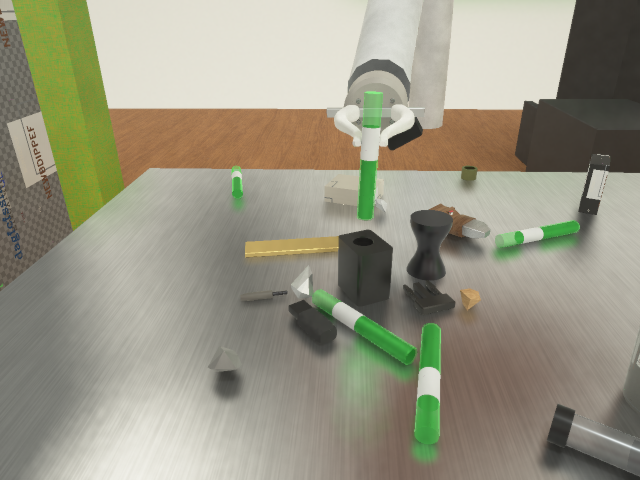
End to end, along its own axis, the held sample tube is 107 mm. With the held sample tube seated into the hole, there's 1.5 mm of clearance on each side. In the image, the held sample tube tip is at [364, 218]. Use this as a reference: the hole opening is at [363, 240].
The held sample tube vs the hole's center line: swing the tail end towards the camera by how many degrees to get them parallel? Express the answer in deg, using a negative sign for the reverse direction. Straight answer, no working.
3
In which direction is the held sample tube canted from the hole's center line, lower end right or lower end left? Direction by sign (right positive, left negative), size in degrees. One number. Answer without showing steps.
-2
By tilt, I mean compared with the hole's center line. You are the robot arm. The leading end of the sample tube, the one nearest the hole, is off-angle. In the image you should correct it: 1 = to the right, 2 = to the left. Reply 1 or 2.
1
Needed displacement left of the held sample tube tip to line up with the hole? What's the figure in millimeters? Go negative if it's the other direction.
0.9
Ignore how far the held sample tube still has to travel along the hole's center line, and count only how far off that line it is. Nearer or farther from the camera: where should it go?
nearer
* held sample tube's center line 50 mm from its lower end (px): [368, 162]
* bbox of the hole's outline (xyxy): [353, 236, 372, 245]
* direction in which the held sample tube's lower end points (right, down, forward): [-0.03, 0.92, 0.40]
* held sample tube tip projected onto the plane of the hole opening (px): [364, 238]
